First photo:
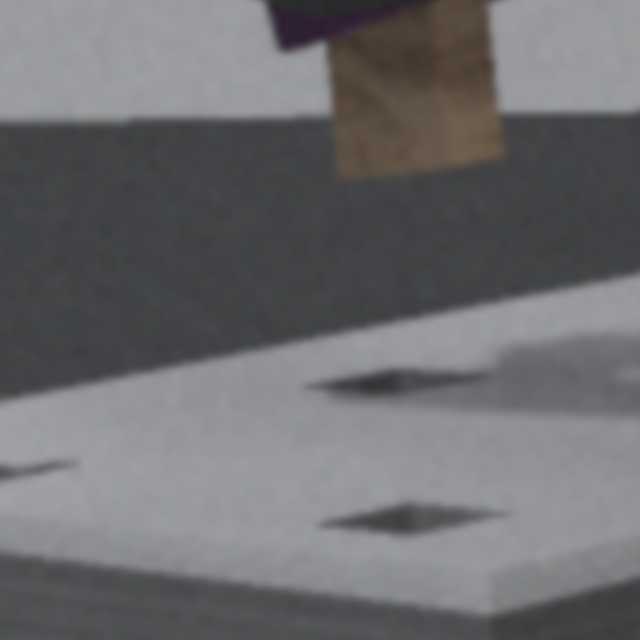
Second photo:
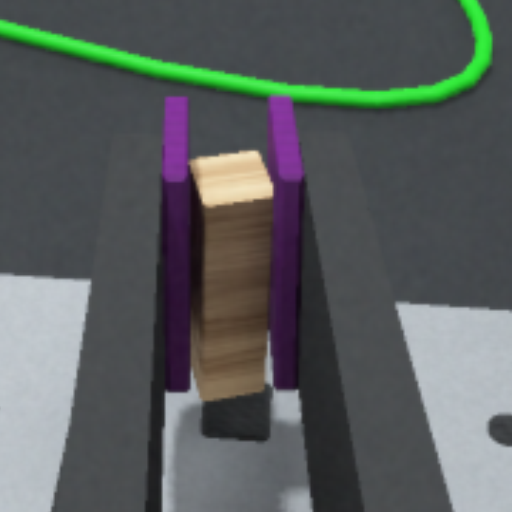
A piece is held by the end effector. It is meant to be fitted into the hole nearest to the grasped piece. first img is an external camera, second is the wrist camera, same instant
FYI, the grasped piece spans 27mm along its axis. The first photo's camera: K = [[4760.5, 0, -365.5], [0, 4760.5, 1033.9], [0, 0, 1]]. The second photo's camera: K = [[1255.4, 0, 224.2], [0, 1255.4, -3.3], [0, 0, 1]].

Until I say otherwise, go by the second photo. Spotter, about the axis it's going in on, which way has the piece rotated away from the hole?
Counterclockwise
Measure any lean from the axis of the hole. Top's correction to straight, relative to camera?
5° toward the camera.
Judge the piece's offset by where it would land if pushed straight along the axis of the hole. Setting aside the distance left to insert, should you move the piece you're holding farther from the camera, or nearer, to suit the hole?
Farther
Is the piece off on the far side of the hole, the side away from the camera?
No
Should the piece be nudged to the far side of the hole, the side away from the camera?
Yes
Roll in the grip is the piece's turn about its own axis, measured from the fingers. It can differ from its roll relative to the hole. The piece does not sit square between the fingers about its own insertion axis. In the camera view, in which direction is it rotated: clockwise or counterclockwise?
Counterclockwise
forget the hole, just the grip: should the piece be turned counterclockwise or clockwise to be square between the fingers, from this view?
clockwise
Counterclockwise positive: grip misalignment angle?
+12°
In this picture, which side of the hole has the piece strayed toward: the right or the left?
It has strayed toward the left.
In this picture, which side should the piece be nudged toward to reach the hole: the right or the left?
It should be nudged toward the right.
